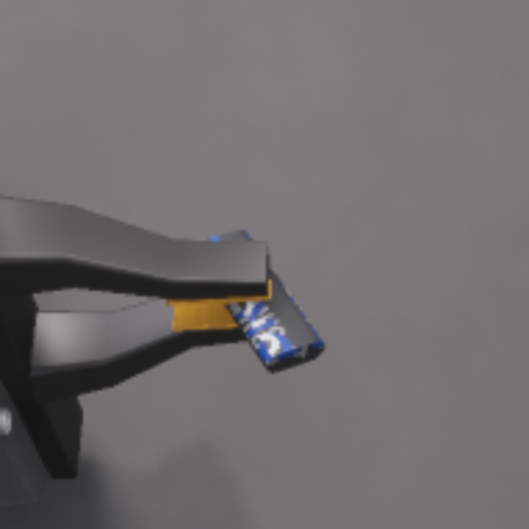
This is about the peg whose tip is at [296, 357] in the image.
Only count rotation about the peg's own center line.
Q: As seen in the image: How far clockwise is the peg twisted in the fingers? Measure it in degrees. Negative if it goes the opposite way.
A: 15

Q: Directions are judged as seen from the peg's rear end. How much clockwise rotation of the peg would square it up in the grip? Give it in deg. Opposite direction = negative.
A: 15

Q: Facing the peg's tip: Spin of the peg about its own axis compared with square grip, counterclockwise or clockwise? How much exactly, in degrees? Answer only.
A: clockwise, 15 degrees

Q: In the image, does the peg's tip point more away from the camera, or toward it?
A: toward

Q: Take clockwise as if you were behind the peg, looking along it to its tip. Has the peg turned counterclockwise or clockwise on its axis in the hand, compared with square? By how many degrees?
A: counterclockwise, 15 degrees
